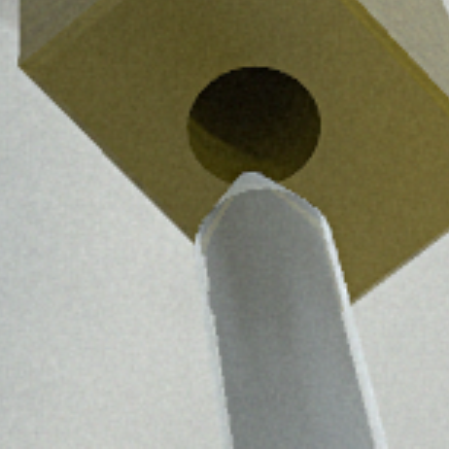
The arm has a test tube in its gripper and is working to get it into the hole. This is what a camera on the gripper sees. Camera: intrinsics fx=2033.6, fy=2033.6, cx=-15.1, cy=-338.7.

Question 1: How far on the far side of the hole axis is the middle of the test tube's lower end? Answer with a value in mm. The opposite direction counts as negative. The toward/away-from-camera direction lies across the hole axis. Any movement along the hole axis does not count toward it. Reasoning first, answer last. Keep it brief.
Tip at (251, 186), hole at (253, 127)
Gap along the axis ≈ 8.0 mm
Pushed straight in, it lands at (240, 131)
Its miss has a component of 1.4 px farther from the camera
Scale that way ≈ 12.31 px/mm
Offset = 1.4 / 12.31 = 0.1 mm
Answer: 0.1
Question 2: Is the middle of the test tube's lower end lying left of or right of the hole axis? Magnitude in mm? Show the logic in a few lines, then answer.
Tip at (251, 186), hole at (253, 127)
Gap along the axis ≈ 8.0 mm
Pushed straight in, it lands at (240, 131)
Its miss has a component of 14.4 px left
Scale that way ≈ 13.66 px/mm
Offset = 14.4 / 13.66 = 1.1 mm
Answer: left, 1.1 mm
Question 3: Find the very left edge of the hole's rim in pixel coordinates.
(188, 139)
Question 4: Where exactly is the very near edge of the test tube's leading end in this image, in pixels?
(248, 172)
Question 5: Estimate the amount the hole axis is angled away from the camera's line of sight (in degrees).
29°
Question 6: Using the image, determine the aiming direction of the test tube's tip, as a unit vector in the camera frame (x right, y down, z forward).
[0.02, -0.26, 0.96]
